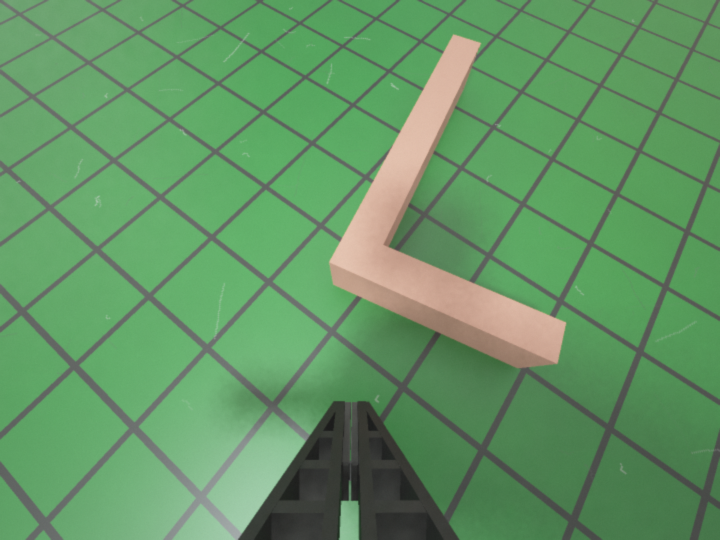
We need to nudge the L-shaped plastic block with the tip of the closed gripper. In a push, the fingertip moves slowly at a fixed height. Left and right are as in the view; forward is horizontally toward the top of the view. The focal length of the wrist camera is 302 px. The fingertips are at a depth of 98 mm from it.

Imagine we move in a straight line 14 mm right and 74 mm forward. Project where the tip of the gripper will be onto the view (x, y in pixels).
(385, 219)

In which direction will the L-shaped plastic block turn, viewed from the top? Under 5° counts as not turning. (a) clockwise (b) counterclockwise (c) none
a

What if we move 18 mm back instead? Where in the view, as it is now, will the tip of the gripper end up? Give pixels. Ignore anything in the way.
(350, 481)

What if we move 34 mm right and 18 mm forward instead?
(447, 359)

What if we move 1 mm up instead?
(351, 416)

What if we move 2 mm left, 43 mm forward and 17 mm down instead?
(347, 302)

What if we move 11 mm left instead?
(316, 415)
